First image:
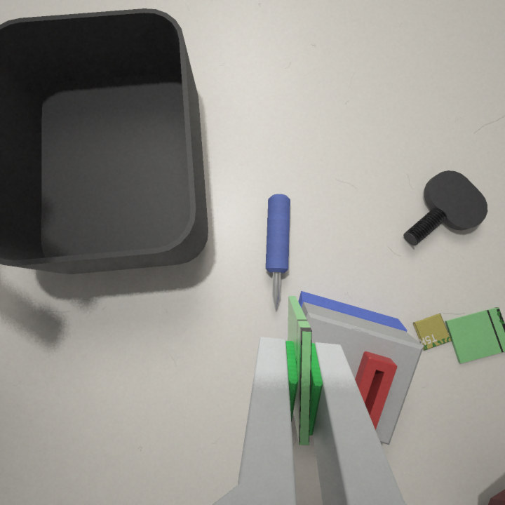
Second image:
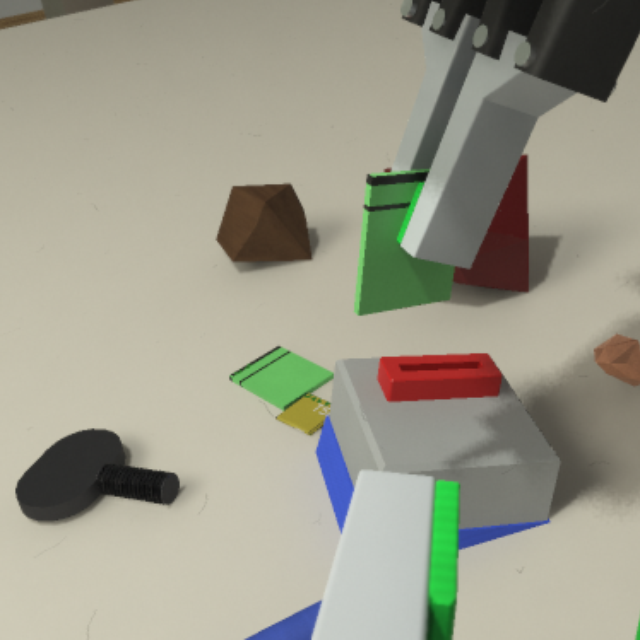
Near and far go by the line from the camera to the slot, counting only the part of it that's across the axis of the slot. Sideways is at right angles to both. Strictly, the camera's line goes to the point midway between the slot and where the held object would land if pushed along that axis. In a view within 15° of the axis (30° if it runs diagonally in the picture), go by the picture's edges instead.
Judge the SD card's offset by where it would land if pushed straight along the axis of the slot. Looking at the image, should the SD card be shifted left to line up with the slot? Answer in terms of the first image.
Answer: No
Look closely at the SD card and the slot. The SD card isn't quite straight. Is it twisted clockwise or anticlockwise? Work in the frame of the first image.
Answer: anticlockwise
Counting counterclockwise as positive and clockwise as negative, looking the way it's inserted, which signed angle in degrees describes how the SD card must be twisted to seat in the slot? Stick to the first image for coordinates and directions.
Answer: -15°
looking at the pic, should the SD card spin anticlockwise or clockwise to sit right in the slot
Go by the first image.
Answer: clockwise
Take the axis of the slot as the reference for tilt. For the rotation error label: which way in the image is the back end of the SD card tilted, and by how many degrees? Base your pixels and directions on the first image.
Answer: Right, 2°
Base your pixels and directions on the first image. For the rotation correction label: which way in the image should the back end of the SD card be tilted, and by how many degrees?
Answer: Left, 2°
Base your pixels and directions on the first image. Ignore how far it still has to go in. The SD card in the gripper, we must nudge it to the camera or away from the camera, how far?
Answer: Away from the camera, 58 mm.
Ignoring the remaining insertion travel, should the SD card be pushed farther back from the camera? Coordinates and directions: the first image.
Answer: Yes.
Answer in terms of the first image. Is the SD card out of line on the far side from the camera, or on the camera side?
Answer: On the camera side, 58 mm.
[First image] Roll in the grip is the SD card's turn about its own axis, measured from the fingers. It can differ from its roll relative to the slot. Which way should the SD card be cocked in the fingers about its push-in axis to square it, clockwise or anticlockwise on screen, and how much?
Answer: clockwise, 5°
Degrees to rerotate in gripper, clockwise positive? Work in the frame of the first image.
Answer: +5°
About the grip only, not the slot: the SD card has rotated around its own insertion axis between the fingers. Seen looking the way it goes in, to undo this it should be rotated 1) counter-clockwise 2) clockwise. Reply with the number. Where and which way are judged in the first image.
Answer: 2
